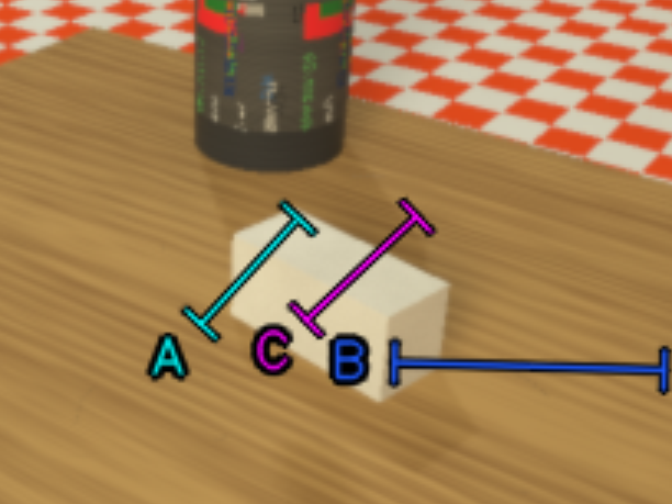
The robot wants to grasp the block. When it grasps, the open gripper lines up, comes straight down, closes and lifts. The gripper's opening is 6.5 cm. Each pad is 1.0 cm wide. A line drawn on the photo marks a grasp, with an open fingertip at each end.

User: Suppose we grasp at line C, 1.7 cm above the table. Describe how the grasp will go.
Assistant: It's held firmly, and lifts cleanly.
